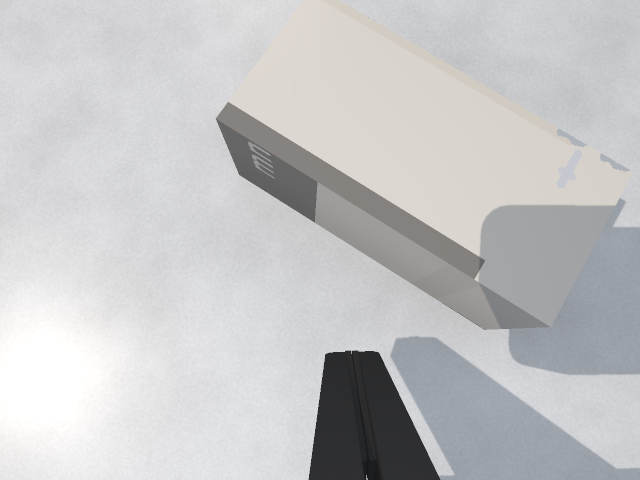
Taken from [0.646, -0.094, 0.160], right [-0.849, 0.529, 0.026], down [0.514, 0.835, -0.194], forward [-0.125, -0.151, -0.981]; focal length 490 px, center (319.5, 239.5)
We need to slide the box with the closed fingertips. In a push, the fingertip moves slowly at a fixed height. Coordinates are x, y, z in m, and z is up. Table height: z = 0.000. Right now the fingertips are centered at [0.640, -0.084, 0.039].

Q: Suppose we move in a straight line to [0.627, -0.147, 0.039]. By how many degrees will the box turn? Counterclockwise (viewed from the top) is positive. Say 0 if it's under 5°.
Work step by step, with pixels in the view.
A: The push goes from [351, 359] to [265, 122].
In the view, it goes mostly up.
The center of mass is at [407, 173]. Projected to the push's height, it's at [420, 151].
The push's line passes left of the center of mass.
Pushing up, left of the center of mass, turns it clockwise.
Answer: -12
